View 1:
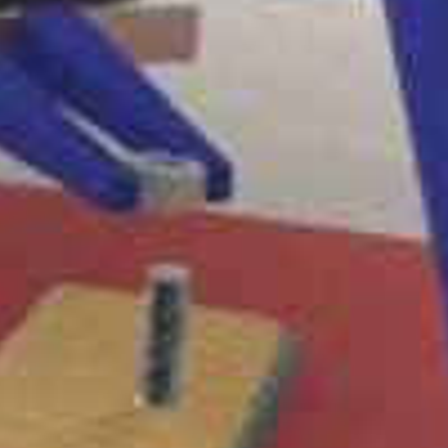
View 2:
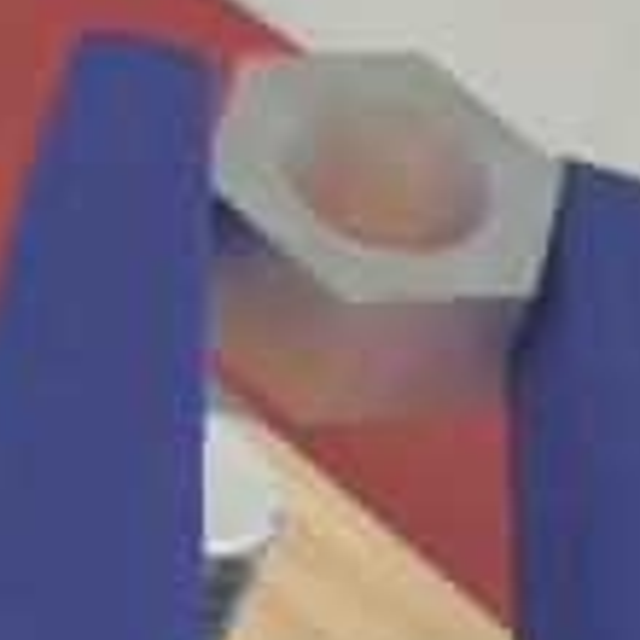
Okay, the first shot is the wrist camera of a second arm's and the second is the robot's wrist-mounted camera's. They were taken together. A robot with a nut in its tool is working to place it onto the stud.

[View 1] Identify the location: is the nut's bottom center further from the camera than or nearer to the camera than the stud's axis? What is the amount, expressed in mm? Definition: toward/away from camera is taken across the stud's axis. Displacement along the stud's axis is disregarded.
further, 0.3 mm
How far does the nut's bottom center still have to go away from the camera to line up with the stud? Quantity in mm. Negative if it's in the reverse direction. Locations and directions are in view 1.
-0.3
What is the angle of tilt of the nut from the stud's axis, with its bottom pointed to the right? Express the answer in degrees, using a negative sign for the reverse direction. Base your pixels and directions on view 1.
-0.5
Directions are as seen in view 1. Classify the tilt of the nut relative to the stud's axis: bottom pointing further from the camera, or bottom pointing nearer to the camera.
nearer
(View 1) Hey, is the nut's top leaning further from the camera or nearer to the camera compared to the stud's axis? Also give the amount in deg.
further, 3.7°
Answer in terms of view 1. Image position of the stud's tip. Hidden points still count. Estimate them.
[169, 271]
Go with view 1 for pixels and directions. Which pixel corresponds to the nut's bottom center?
[160, 202]
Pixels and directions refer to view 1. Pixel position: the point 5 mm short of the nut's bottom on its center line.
[163, 173]
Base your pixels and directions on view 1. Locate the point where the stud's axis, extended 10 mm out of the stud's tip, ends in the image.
[174, 215]
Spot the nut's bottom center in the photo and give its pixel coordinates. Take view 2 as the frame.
[336, 299]
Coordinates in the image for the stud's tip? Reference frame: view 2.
[192, 477]
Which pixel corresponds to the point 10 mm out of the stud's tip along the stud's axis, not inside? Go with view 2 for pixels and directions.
[268, 297]
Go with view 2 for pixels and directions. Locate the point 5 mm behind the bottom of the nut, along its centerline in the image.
[373, 207]
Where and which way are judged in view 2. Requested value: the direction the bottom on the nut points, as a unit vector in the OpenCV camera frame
[-0.32, 0.72, 0.62]
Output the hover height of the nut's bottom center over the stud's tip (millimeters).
12.0 mm
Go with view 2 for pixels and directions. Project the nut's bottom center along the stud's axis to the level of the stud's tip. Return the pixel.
[241, 516]
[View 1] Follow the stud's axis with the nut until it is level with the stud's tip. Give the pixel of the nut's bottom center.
[155, 269]
